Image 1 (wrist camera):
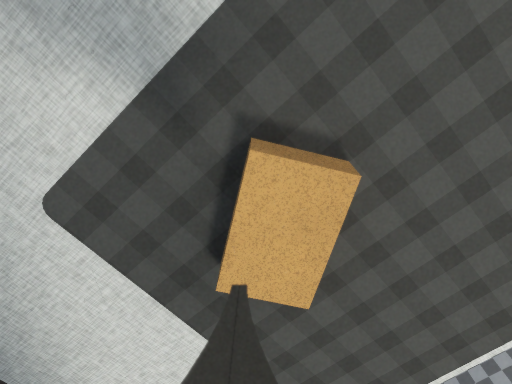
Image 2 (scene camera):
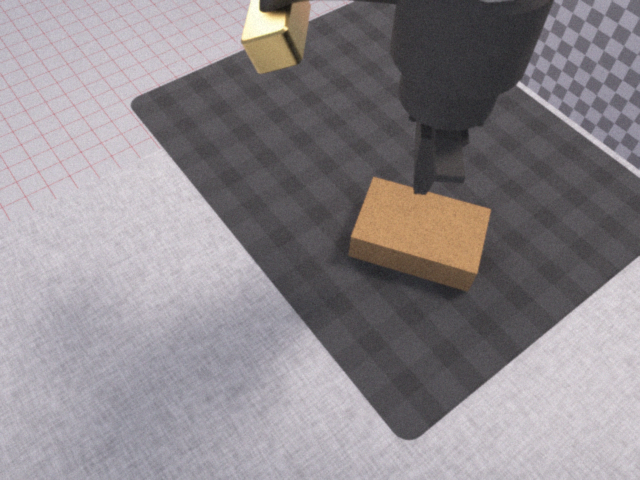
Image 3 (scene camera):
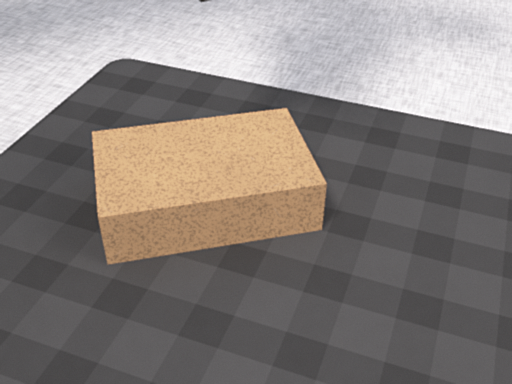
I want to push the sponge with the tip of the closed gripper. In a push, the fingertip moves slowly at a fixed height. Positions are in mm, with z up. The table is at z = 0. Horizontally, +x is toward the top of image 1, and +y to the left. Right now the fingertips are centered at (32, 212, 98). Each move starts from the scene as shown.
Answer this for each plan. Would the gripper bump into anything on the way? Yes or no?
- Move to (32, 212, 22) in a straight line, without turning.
Yes
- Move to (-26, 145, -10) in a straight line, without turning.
Yes
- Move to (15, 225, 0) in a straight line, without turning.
Yes
